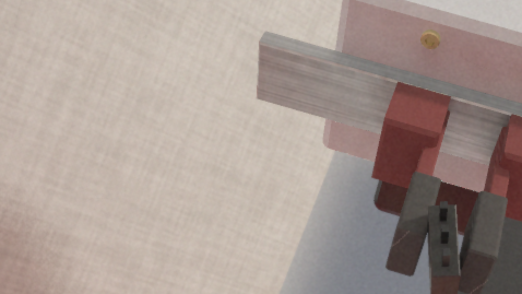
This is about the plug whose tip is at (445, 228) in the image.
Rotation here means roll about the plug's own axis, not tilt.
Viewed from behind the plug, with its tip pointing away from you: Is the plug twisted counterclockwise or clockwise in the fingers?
clockwise
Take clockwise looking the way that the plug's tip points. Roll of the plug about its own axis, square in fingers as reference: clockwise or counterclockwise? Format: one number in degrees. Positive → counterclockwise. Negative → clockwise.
-18
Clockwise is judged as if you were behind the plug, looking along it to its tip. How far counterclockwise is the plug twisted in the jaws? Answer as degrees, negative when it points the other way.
-18
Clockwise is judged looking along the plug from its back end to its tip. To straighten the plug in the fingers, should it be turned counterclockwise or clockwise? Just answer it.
counterclockwise
